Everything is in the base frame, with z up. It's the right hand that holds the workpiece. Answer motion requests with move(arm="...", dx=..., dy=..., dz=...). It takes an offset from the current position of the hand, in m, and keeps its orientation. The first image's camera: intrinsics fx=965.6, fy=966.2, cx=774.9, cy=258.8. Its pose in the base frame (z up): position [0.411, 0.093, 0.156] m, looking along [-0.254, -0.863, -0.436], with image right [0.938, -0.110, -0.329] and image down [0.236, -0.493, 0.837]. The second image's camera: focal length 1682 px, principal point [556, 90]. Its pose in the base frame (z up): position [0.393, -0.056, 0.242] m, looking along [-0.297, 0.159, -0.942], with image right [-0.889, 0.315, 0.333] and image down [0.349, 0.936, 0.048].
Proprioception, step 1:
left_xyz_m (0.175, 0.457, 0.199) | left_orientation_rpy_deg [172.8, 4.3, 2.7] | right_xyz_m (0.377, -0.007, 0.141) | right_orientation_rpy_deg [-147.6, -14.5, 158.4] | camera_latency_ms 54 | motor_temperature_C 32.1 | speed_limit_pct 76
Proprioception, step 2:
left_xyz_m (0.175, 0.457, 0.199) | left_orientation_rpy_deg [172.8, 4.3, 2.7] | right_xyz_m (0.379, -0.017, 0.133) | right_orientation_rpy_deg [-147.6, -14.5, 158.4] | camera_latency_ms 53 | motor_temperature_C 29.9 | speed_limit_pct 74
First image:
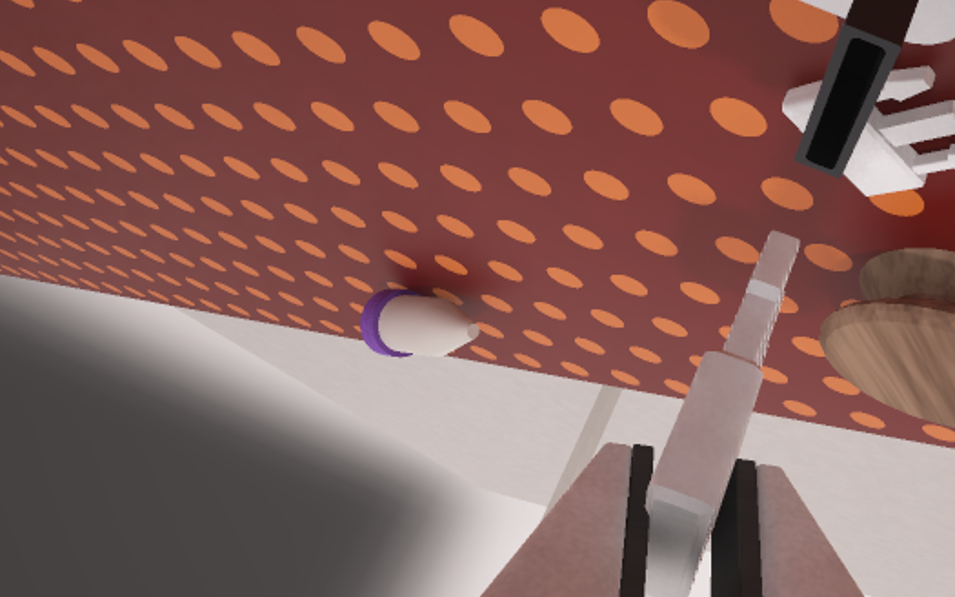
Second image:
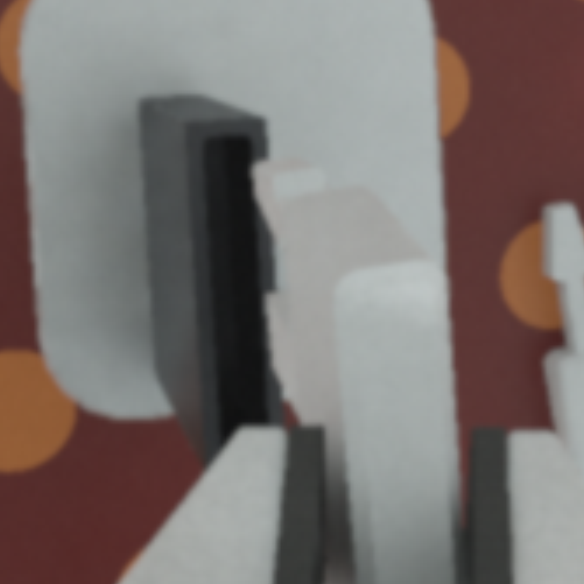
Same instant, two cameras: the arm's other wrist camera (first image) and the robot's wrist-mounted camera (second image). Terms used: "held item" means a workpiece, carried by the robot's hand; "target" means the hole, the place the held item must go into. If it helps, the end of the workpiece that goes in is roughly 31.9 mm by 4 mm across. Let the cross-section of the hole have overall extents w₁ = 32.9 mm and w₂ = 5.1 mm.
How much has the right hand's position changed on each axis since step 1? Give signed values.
(0.002, -0.010, -0.008)
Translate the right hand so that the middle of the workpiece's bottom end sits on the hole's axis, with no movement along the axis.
move(arm="right", dx=0.001, dy=0.003, dz=0.000)
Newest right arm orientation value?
[-147.6, -14.5, 158.4]
